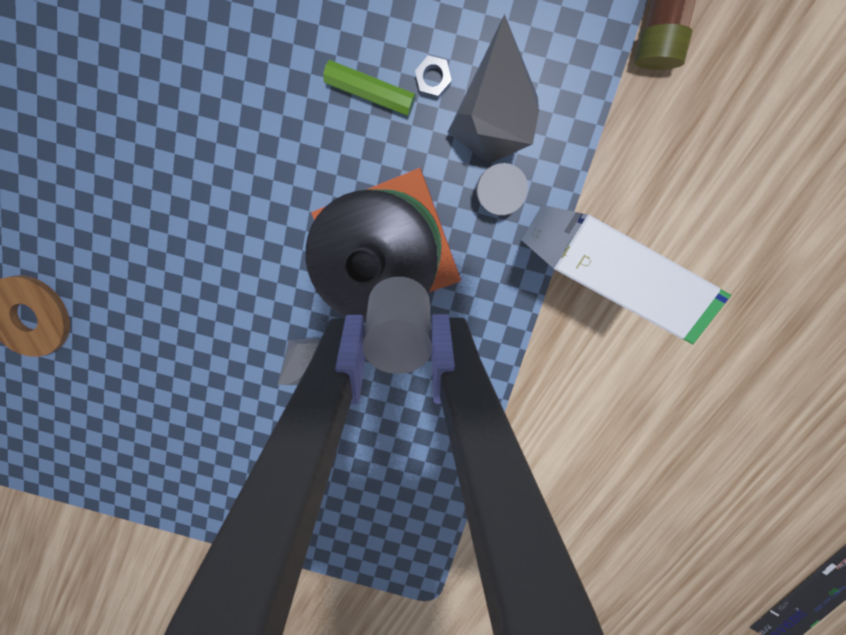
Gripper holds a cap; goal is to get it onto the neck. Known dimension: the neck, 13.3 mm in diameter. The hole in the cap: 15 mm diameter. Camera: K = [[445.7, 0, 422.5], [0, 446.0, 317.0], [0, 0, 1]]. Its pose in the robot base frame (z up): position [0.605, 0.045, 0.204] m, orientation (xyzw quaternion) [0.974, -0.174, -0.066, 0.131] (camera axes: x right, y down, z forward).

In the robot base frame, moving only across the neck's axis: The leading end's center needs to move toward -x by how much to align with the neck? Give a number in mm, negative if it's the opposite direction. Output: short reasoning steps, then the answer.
Move to the right ≈ -14.2 mm, along [0.93, -0.36, 0.00]
Move toward the bottom of the picture ≈ -9.3 mm, along [-0.36, -0.93, 0.00]
x: -14.2 × 0.93 + -9.3 × -0.36 = -9.9 mm
So: 9.9

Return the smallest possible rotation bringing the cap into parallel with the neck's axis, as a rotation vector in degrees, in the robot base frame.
[-21, 2, 0]

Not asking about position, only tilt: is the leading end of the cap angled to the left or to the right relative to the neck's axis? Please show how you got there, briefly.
Leading end at (399, 302)
20 mm back along its center line: (397, 342)
If it were straight, that would be at (389, 320)
The difference has a component of 7.1 px to the right
At about 3.58 px/mm, that's 7.1 / 3.58 = 2.0 mm
Its rear end leans asin(2.0 / 20) = 6° that way, so its leading end points to the left
So: Left

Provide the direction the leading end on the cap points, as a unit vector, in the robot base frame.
[0.03, 0.35, -0.94]

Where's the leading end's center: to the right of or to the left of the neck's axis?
Right

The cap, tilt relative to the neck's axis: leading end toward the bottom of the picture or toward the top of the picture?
Up

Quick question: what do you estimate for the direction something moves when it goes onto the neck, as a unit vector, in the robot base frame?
[0.00, 0.00, -1.00]

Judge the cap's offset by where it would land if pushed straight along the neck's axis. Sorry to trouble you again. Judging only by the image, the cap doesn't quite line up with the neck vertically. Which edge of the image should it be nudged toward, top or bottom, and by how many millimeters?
Top, 9.3 mm
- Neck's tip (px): (361, 266)
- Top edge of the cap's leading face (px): (398, 276)
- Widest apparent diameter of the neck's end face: 40 px
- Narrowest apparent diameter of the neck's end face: 38 px
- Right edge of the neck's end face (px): (380, 266)
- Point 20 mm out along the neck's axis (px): (346, 278)
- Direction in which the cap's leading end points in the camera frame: [-0.02, -0.59, 0.81]
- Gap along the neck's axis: 11.1 mm
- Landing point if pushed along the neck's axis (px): (403, 294)
